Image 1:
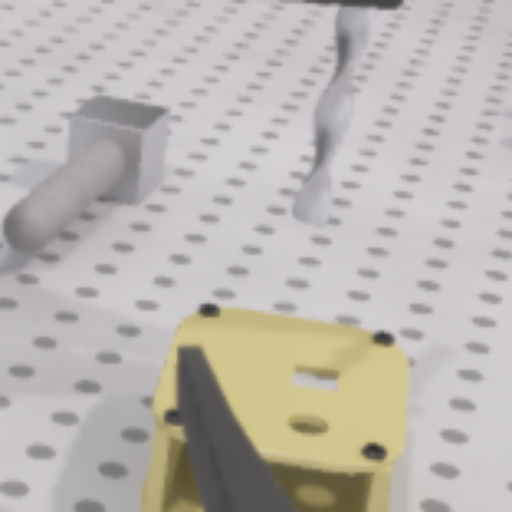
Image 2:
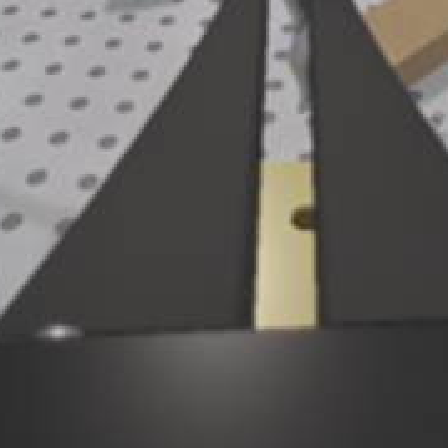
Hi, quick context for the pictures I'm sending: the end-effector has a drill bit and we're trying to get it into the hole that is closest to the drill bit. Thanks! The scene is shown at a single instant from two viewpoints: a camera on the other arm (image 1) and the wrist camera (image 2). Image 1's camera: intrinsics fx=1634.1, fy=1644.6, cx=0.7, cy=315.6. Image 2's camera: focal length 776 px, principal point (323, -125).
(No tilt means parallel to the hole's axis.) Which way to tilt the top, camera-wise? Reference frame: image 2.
Toward the camera.
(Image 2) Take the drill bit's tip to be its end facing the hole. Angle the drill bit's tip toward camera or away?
away
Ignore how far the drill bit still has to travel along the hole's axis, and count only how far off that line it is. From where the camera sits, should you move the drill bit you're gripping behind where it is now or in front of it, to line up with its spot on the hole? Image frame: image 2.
Behind
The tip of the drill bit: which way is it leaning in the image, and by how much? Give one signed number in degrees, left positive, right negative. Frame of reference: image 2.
-4°
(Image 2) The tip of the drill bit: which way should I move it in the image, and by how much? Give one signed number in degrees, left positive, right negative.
4°
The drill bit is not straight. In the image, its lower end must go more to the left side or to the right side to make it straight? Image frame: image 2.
left
